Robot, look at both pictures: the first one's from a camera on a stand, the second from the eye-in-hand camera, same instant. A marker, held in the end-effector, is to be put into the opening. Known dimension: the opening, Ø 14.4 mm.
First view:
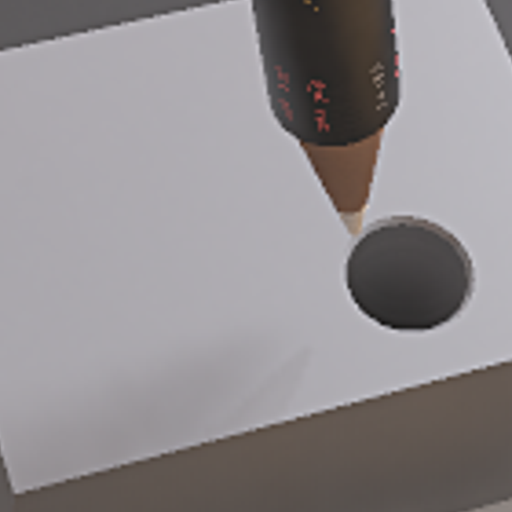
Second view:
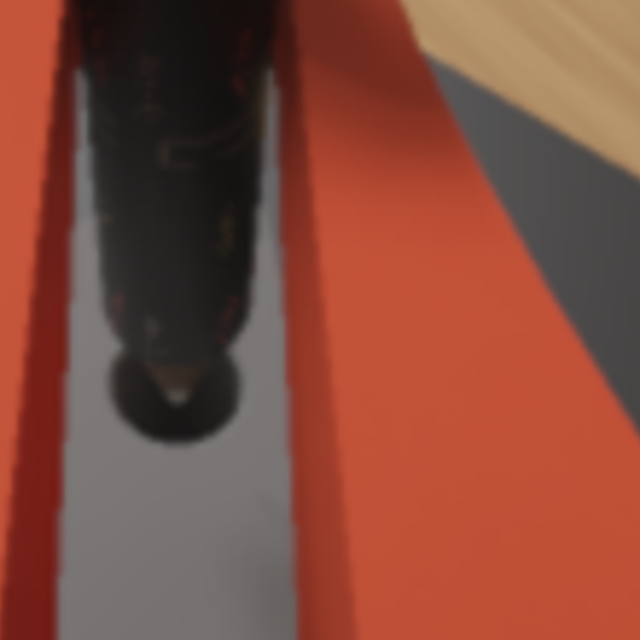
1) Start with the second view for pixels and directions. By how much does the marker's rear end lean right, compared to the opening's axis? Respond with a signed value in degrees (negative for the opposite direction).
-0.6
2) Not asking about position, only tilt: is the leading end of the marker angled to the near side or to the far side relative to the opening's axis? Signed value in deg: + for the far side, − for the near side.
+11.1
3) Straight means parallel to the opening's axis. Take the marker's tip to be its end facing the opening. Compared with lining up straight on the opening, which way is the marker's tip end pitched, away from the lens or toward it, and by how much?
Away from the lens, 11.1°
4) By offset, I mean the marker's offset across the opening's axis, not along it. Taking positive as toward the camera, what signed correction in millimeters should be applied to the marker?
-7.6 mm
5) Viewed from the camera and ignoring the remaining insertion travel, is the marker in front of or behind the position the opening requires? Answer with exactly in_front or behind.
in_front
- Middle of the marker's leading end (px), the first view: x=354, y=230
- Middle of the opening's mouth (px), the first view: x=407, y=274
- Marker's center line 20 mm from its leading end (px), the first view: x=341, y=137
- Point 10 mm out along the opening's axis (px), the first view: x=419, y=230
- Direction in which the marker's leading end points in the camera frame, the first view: [0.07, 0.59, 0.81]
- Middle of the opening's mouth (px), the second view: x=178, y=384
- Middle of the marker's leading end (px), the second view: x=177, y=396
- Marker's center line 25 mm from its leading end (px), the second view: x=177, y=312
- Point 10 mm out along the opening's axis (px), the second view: x=179, y=337
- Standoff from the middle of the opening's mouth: 10.8 mm
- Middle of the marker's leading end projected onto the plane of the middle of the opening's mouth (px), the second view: x=175, y=446
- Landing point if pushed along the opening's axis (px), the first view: x=343, y=278
